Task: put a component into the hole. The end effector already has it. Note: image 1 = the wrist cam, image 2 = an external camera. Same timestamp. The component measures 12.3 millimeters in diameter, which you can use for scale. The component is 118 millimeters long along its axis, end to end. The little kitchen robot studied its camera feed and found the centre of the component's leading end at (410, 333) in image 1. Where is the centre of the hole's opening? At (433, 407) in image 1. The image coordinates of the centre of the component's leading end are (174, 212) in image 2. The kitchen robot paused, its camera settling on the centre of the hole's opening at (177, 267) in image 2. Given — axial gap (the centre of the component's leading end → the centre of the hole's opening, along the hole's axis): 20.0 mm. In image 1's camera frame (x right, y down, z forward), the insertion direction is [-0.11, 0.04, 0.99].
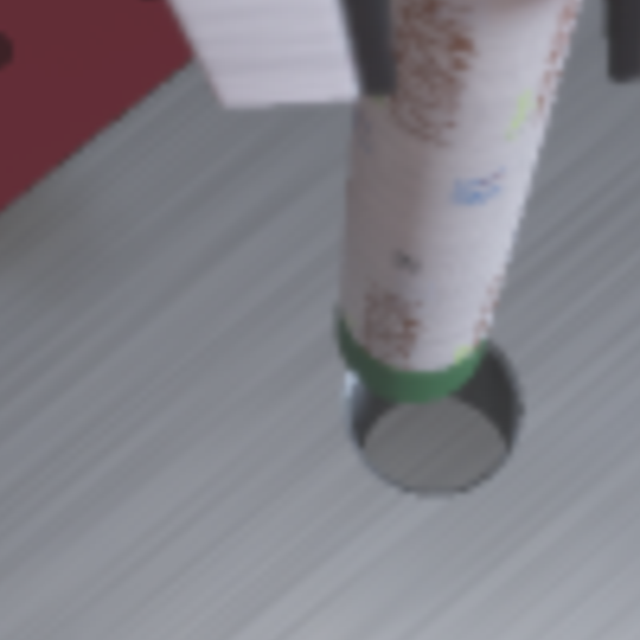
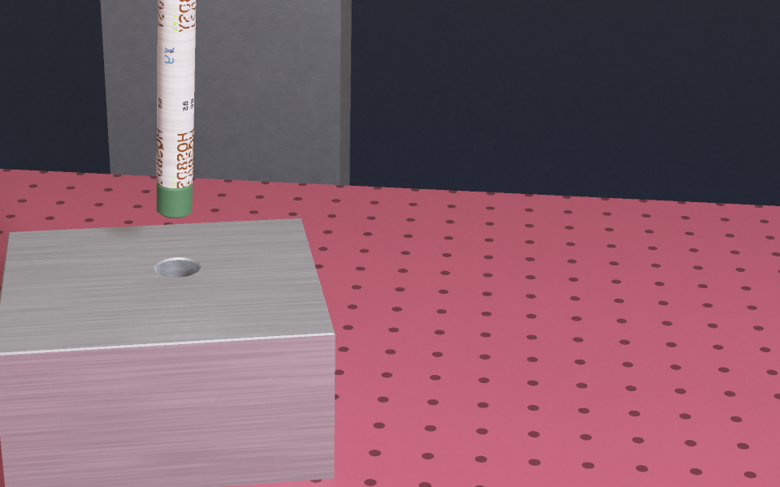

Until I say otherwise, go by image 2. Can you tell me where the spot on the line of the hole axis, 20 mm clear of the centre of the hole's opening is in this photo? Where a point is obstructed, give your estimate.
(175, 214)
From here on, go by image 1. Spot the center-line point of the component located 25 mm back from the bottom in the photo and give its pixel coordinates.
(425, 247)
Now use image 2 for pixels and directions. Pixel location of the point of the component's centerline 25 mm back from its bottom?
(175, 145)
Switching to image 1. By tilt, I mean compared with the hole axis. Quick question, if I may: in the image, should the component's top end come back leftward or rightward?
It should come back 3° leftward.
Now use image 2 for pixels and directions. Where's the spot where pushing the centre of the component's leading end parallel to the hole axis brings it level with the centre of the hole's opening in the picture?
(176, 264)
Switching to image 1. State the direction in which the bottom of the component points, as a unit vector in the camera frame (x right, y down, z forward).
[-0.17, 0.04, 0.99]
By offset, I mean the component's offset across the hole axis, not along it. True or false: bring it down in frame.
True
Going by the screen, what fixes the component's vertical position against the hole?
Bring it lower
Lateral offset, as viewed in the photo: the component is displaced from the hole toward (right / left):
Left
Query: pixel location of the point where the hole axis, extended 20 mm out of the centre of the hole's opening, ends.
(431, 351)
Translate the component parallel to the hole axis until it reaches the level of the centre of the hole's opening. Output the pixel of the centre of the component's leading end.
(413, 390)
